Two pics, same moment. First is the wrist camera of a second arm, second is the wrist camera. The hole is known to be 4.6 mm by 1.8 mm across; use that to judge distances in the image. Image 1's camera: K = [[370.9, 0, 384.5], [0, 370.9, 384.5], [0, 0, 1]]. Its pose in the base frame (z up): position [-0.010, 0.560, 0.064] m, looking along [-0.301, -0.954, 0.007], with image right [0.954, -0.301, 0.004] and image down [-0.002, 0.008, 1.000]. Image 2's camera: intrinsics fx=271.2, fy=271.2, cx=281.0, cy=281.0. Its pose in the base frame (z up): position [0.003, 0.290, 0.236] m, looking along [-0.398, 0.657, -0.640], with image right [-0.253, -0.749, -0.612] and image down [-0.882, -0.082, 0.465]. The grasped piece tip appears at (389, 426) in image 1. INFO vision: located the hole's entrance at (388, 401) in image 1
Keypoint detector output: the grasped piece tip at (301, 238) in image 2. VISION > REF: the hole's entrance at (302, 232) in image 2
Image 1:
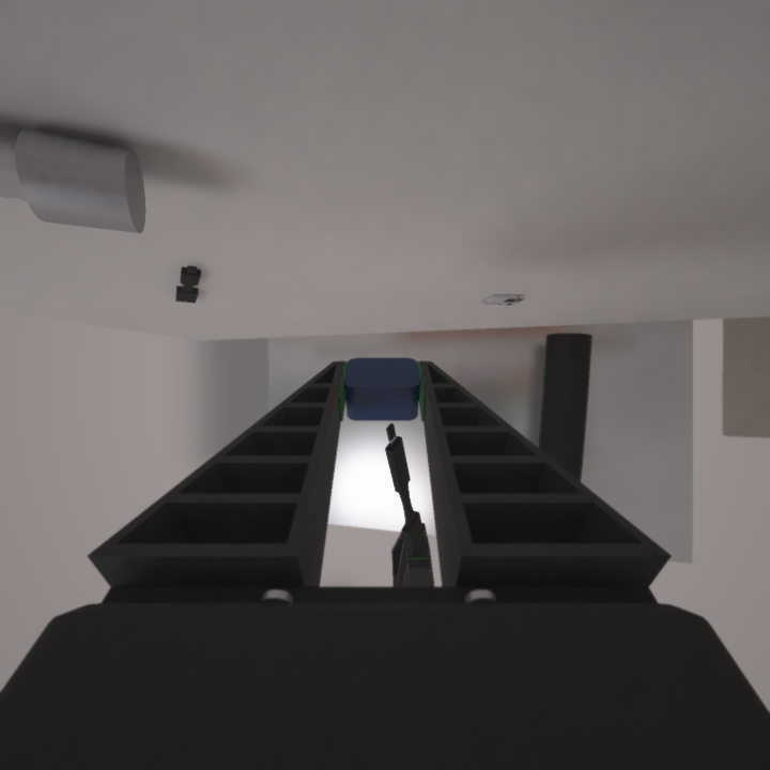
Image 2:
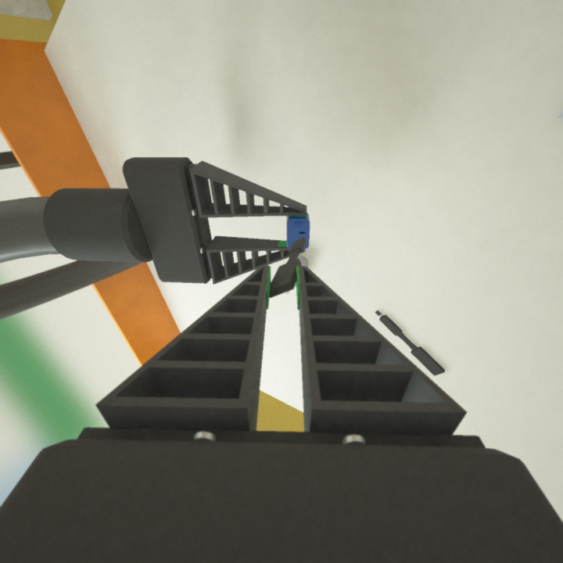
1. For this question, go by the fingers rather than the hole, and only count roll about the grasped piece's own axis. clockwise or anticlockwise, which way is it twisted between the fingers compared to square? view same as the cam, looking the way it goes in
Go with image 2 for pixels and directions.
anticlockwise

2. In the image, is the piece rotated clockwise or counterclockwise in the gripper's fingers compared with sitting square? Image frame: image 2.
counterclockwise

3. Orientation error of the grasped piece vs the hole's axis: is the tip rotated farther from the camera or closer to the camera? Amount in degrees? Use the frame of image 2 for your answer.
Farther, 11°

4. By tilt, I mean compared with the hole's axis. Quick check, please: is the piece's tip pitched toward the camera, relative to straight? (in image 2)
No

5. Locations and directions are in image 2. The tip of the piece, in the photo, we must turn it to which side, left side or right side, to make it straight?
left

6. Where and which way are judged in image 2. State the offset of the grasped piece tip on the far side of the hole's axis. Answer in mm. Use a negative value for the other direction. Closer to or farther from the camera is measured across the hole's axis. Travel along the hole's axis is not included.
-1

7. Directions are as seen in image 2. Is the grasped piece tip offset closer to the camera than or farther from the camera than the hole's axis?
Closer

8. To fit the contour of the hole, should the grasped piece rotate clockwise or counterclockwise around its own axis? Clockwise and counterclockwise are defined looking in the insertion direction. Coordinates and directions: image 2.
Clockwise
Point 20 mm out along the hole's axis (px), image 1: (387, 438)
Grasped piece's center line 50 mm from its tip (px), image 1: (408, 513)
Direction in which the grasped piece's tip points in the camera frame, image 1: [-0.19, -0.87, -0.46]
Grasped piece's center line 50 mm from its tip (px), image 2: (291, 261)
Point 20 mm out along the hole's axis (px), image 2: (302, 244)
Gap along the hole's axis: 12 mm
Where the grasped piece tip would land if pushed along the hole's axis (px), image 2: (300, 231)
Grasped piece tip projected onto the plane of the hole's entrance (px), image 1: (390, 402)

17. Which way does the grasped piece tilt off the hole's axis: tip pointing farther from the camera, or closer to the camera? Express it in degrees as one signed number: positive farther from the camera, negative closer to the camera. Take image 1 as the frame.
8

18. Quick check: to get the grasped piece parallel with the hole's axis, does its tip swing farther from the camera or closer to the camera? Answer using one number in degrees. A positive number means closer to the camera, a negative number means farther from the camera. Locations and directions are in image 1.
8

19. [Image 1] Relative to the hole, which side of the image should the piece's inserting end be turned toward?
Right

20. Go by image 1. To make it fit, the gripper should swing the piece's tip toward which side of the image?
Right
